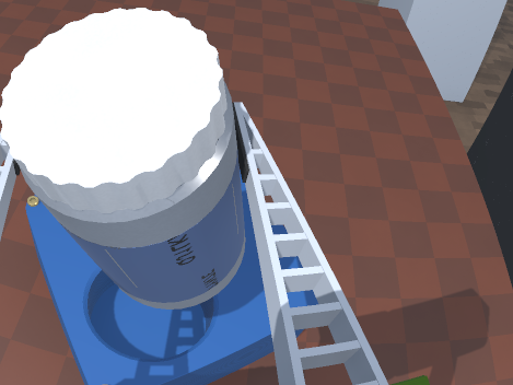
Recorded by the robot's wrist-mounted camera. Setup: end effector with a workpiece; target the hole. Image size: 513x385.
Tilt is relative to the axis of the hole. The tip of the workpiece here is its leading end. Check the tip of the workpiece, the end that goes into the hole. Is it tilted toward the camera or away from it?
Away from it
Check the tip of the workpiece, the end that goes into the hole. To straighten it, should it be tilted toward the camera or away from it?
Toward the camera
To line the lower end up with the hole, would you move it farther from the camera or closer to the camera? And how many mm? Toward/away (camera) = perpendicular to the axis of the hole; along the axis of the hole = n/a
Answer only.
Closer, 3 mm
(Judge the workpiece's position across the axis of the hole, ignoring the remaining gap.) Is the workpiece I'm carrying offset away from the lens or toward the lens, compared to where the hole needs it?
It's offset away from the lens.
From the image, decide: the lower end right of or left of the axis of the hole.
Right
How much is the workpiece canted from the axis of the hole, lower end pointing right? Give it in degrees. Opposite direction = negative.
12.6
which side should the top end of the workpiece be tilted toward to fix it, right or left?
right
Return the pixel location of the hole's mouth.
(151, 300)
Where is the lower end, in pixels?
(174, 243)
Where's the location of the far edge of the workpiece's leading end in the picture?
(179, 187)
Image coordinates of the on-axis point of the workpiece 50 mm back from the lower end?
(149, 187)
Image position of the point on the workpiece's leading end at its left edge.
(112, 239)
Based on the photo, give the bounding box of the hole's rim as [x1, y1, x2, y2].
[87, 249, 214, 358]
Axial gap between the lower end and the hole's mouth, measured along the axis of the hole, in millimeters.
50 mm
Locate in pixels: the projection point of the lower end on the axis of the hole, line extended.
(157, 248)
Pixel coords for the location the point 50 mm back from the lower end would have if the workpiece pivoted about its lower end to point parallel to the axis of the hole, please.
(187, 162)
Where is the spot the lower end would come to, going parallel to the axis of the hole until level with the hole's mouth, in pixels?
(165, 296)
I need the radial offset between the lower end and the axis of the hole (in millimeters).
7 mm
